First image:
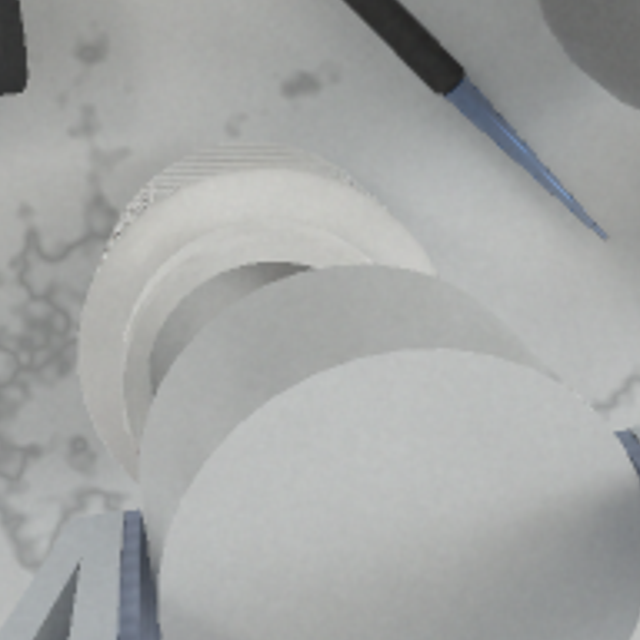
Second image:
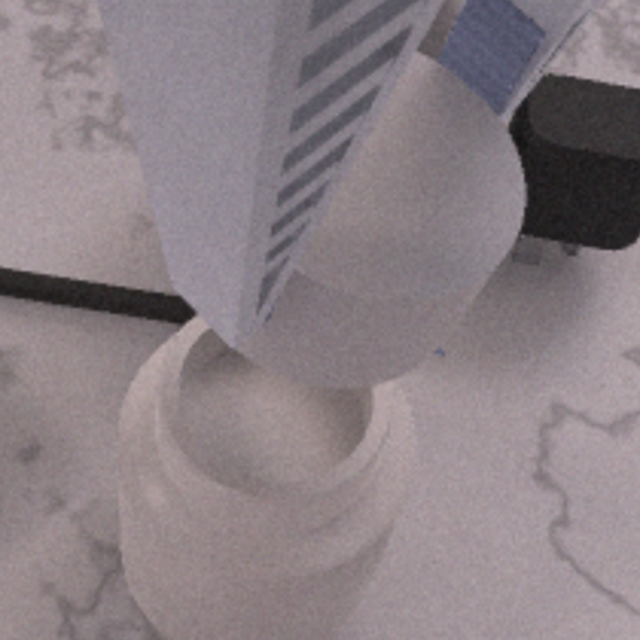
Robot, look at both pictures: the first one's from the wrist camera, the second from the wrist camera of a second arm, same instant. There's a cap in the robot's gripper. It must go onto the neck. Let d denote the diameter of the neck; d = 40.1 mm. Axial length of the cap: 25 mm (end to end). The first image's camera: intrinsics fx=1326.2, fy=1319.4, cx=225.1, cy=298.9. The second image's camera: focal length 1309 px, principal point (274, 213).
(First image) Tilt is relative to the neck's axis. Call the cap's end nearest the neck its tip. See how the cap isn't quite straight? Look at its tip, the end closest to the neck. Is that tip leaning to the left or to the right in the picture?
Left
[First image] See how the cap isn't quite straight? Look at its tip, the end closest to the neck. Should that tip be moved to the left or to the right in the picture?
Right
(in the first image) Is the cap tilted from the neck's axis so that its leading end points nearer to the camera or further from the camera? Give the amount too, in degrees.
nearer, 8 degrees
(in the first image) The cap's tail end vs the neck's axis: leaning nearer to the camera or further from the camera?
further
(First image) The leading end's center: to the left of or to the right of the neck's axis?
right
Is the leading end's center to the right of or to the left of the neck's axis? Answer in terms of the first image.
right
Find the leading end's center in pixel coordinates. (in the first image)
(347, 463)
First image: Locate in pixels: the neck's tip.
(273, 386)
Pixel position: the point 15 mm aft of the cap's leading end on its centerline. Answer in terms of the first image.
(381, 530)
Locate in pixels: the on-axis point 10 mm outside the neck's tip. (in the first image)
(277, 408)
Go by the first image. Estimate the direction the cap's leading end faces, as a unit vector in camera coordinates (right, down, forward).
[-0.13, -0.30, 0.94]
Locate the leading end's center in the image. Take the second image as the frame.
(322, 256)
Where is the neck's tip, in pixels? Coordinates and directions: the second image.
(276, 390)
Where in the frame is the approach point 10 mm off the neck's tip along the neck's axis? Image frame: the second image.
(281, 361)
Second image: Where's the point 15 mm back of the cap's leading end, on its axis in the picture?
(351, 200)
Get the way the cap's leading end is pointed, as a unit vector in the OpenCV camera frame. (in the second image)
[-0.23, 0.54, 0.81]
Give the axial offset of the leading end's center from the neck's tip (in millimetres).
34.4 mm
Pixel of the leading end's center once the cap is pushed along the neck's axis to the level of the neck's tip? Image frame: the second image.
(299, 369)
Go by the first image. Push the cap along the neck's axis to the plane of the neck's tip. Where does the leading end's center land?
(317, 378)
